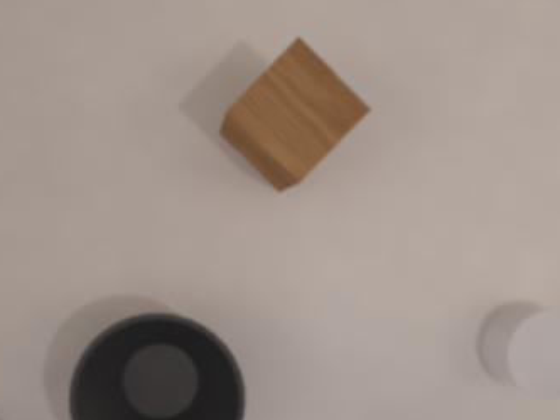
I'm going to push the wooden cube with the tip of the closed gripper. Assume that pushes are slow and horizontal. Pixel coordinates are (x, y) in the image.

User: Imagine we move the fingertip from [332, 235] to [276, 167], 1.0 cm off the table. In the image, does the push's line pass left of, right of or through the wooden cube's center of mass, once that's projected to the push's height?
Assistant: Left of it

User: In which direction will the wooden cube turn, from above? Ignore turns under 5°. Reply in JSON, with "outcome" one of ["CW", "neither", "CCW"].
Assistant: {"outcome": "CW"}
